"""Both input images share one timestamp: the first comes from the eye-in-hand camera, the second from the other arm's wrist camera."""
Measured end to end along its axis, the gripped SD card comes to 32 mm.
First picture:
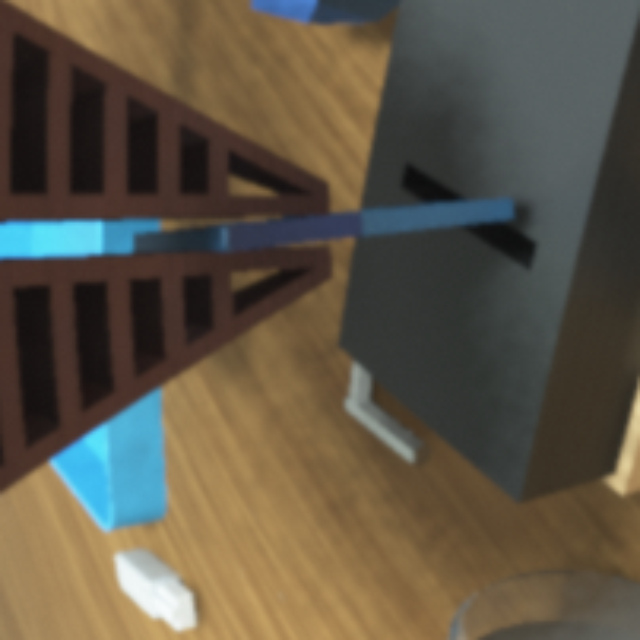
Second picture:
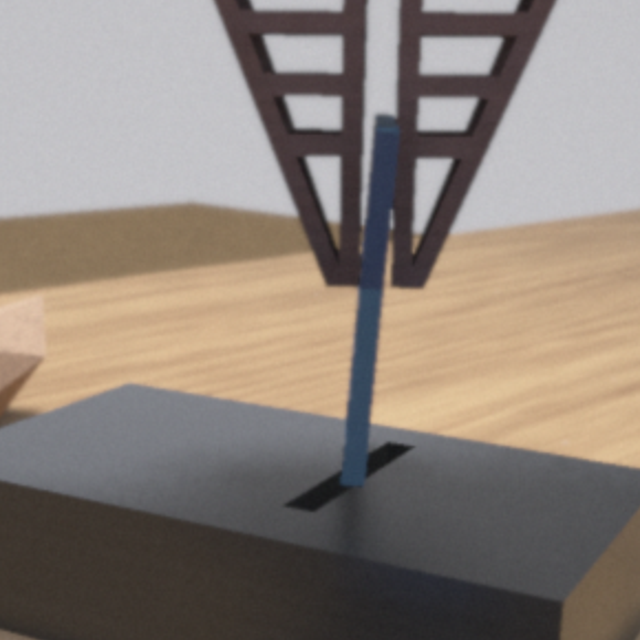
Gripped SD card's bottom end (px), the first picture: (444, 212)
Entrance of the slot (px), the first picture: (463, 212)
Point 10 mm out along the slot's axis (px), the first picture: (389, 216)
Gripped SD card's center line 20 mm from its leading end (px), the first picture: (284, 229)
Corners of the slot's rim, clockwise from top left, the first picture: (405, 161), (537, 242), (531, 272), (400, 187)
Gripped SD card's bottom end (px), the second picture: (354, 448)
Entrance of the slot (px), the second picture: (354, 473)
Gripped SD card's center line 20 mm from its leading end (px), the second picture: (373, 248)
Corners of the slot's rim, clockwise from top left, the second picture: (281, 506), (387, 441), (416, 446), (313, 512)
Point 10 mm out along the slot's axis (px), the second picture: (359, 376)
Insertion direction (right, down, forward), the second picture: [-0.03, 0.97, 0.25]
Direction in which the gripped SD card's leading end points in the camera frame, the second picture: [-0.08, 0.96, 0.26]
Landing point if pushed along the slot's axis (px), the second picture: (352, 473)
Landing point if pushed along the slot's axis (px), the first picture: (463, 211)
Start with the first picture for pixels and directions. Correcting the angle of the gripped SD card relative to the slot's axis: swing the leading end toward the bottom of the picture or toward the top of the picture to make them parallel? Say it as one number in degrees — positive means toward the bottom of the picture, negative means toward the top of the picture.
3
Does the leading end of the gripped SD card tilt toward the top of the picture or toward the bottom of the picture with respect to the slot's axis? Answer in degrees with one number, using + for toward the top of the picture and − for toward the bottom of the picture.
3
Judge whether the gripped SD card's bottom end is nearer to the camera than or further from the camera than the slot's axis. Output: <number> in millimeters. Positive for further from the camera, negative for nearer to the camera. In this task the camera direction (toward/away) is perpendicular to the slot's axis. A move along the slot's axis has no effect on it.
-0.1
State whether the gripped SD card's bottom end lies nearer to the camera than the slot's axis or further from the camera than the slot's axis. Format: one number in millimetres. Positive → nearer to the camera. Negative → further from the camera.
0.1
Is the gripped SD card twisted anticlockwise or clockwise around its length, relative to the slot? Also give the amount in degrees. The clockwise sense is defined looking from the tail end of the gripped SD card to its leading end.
24 degrees anticlockwise
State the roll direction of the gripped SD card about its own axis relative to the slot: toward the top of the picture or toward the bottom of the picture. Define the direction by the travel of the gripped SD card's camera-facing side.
Up
